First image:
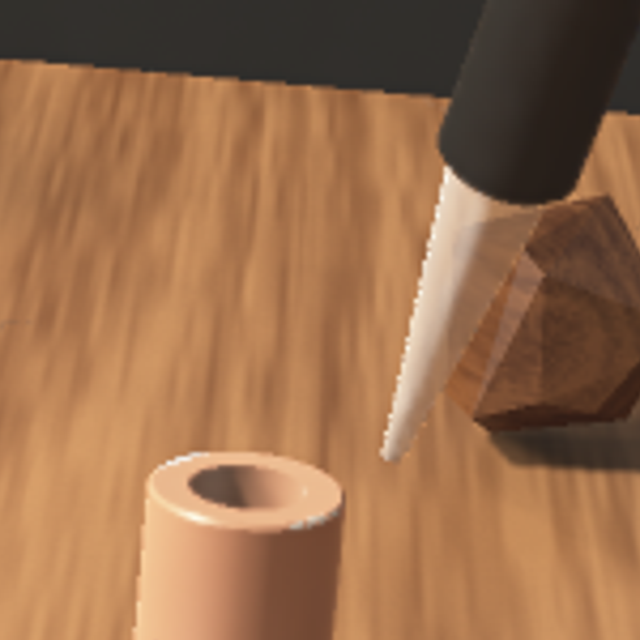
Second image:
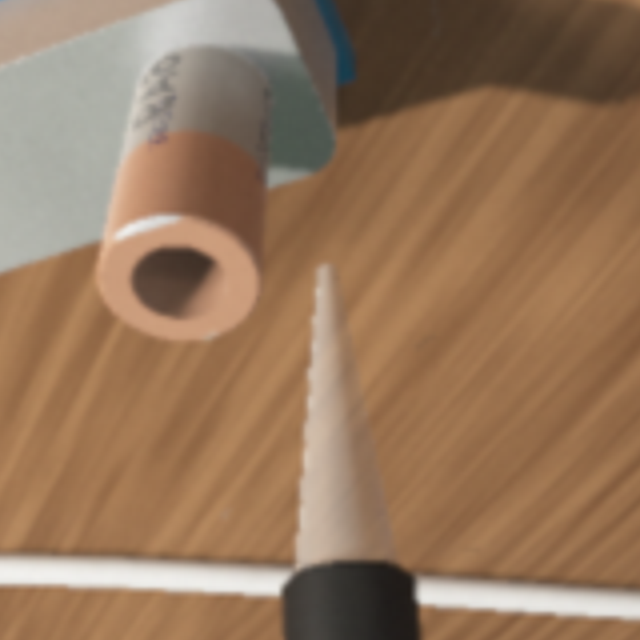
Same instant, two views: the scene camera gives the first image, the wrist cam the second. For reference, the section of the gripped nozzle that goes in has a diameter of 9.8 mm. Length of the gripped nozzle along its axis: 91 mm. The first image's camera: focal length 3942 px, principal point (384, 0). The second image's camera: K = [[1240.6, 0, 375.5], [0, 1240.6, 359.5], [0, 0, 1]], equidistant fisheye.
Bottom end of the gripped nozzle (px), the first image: (392, 455)
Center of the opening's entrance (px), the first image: (247, 487)
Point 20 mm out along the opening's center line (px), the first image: (266, 273)
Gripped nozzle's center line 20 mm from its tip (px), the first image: (459, 284)
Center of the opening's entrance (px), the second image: (179, 283)
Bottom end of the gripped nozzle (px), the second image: (327, 268)
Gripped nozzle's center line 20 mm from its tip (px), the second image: (339, 447)
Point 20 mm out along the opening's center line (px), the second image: (161, 422)
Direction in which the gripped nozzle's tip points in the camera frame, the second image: [-0.07, -0.90, 0.42]
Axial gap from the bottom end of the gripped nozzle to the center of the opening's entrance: 0 mm
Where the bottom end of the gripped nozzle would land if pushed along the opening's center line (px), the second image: (327, 265)
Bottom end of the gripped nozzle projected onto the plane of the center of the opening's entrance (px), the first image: (392, 460)
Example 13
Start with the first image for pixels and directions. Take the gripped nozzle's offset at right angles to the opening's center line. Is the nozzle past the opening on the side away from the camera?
Yes
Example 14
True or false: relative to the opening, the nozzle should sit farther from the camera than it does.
False
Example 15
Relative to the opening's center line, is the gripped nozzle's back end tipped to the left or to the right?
Right
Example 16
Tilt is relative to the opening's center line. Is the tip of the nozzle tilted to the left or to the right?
The tip is tilted to the left.
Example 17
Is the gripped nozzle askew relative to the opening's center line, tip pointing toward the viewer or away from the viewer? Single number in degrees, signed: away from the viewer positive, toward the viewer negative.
16.1
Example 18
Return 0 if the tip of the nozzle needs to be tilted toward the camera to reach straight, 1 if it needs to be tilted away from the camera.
0
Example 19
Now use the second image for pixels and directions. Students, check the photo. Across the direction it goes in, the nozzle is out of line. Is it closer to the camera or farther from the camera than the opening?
Closer
